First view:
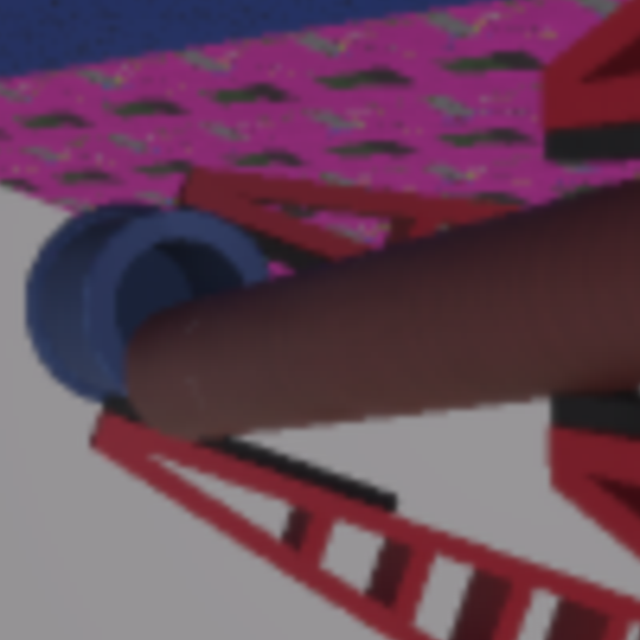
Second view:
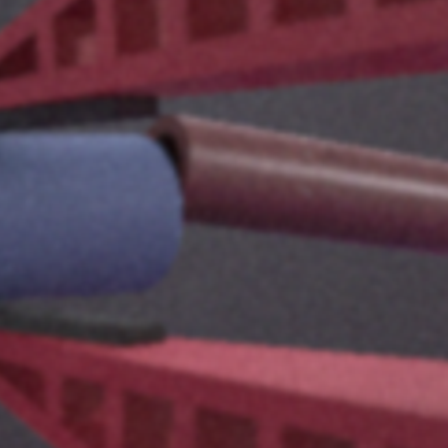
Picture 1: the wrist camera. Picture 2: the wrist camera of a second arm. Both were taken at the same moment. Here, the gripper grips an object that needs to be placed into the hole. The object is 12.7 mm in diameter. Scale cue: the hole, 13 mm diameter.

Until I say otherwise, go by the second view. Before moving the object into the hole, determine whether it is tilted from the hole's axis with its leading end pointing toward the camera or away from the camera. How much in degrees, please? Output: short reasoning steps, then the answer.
Leading end at (162, 166)
30 mm back along its center line: (356, 196)
If it were straight, that would be at (343, 164)
The difference has a component of 14.2 px toward the camera
At about 5.18 px/mm, that's 14.2 / 5.18 = 2.7 mm
Its tail end leans asin(2.7 / 30) = 5° that way, so its leading end points away from the camera
Answer: Away, 5°

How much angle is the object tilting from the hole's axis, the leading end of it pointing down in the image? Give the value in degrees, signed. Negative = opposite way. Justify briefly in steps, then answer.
Leading end at (162, 166)
30 mm back along its center line: (356, 196)
If it were straight, that would be at (343, 164)
The difference has a component of 31.9 px down in the image
At about 7.59 px/mm, that's 31.9 / 7.59 = 4.2 mm
Its tail end leans asin(4.2 / 30) = 8° that way, so its leading end points up in the image
Answer: -8

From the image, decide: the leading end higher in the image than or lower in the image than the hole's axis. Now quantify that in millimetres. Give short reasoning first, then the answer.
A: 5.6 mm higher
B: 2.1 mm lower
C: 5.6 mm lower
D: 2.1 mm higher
Leading end at (162, 166), hole at (137, 213)
Gap along the axis ≈ 2.3 mm
Pushed straight in, it lands at (146, 166)
Its miss has a component of 46.5 px up in the image
Scale that way ≈ 8.37 px/mm
Offset = 46.5 / 8.37 = 5.6 mm
Answer: A
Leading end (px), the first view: (188, 372)
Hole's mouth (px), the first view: (182, 307)
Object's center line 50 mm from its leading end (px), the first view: (417, 327)
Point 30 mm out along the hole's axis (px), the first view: (256, 311)
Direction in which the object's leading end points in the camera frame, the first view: [-0.49, 0.09, 0.87]
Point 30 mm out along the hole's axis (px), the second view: (321, 206)
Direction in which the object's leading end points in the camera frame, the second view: [-0.92, -0.12, -0.36]
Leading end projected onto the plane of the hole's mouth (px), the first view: (183, 371)

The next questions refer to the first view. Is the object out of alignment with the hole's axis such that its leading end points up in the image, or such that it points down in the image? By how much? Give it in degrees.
Down, 6°
